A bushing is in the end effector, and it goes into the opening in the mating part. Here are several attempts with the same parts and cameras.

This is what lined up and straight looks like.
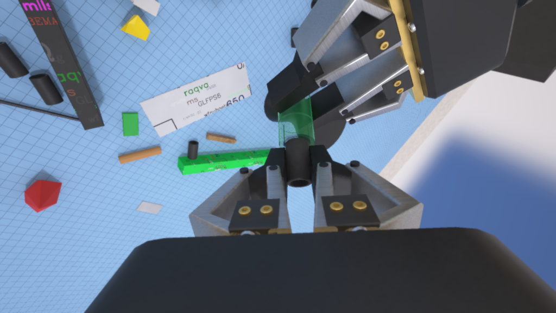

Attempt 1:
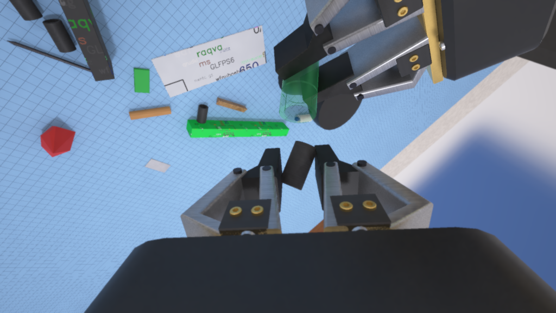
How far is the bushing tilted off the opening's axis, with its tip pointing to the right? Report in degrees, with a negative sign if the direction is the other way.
17

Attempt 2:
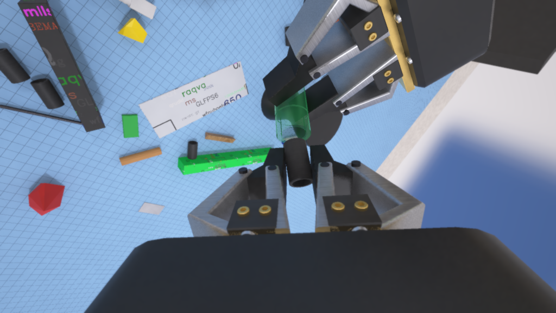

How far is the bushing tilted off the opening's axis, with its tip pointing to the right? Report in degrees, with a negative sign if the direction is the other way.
-4

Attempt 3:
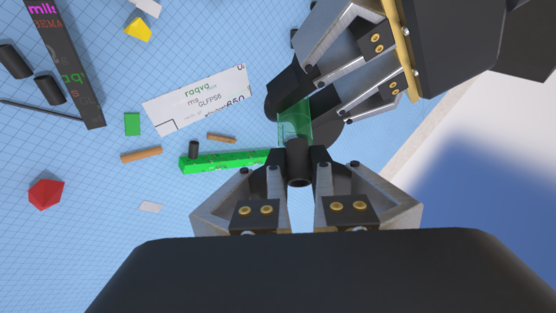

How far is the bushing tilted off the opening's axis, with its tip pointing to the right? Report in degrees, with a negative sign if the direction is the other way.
0

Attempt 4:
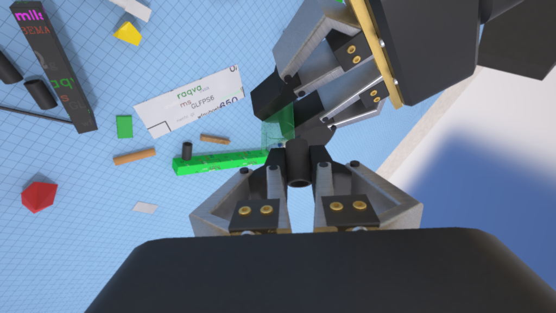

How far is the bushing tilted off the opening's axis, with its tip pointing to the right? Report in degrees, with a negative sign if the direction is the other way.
0
